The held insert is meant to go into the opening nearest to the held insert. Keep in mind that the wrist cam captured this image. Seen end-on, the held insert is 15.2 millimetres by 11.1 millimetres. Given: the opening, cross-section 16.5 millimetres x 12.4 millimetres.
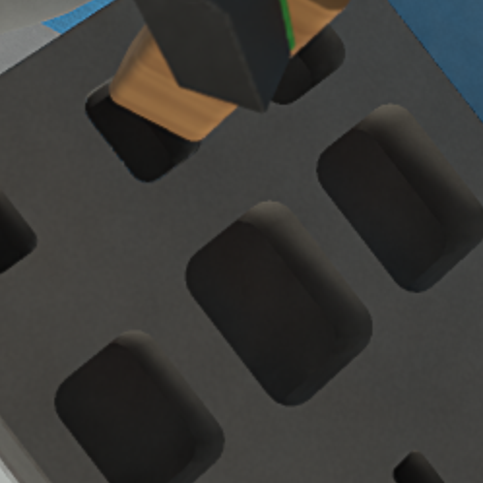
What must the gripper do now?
Turn the held insert 26.7 degrees clockwise, as seen from its rear end. Then push it straight in.
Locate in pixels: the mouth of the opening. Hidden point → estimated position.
(143, 122)
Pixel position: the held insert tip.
(169, 88)
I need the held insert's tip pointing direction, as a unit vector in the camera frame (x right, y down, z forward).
[-0.37, 0.30, 0.88]
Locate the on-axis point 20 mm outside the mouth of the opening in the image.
(175, 86)
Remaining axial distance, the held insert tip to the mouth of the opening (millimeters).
18.1 mm
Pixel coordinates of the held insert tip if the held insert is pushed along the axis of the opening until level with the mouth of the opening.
(140, 121)
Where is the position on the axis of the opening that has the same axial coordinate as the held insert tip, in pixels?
(172, 89)
